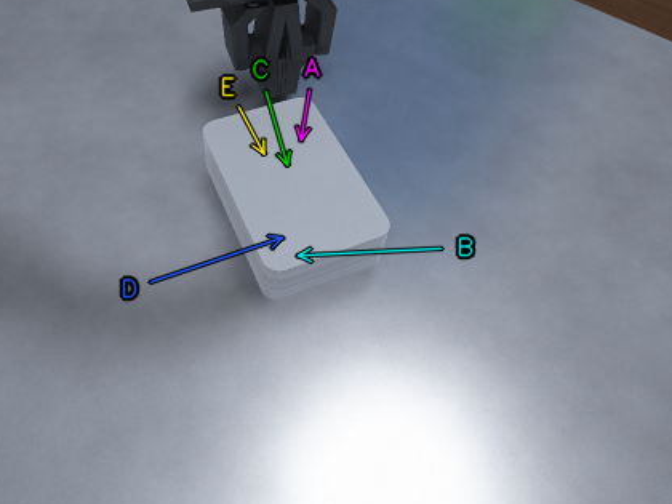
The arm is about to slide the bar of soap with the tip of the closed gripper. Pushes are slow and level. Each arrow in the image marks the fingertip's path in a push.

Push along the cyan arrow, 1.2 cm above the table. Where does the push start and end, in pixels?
From (441, 248) to (298, 255)

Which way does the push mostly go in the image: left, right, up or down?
left

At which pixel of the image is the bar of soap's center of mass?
(289, 191)

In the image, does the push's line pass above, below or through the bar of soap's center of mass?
Below it

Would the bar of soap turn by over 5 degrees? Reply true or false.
true
